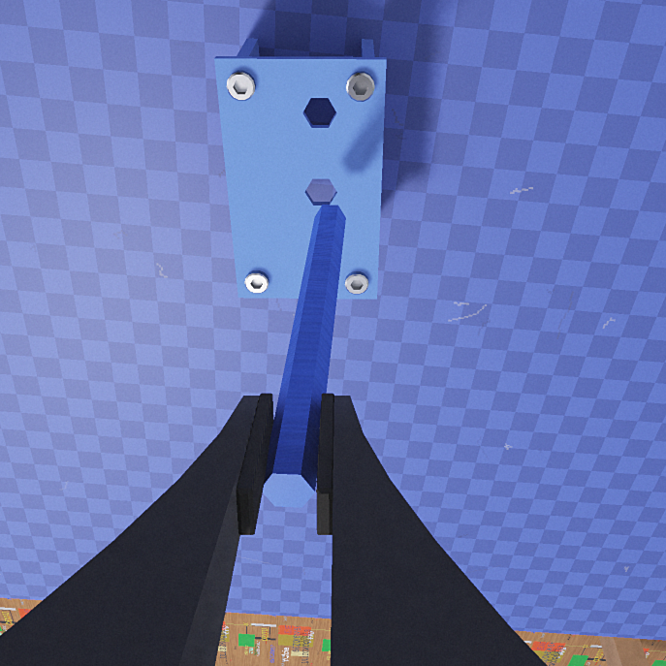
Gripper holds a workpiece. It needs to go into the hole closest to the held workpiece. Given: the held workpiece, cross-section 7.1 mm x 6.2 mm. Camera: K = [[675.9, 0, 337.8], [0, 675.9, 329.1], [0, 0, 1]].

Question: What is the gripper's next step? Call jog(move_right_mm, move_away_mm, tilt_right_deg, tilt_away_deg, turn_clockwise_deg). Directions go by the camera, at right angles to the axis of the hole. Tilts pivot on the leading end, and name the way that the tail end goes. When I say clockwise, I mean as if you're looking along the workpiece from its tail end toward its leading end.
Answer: jog(-2.6, 0.2, 2, 0, 0)
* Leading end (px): (330, 217)
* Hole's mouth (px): (321, 192)
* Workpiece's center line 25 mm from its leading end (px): (321, 273)
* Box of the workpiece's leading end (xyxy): [315, 204, 345, 229]
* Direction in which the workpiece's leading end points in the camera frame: [0.06, -0.57, 0.82]
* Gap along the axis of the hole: 14 mm
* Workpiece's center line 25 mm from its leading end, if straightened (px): (326, 273)
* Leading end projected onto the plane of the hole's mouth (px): (332, 192)
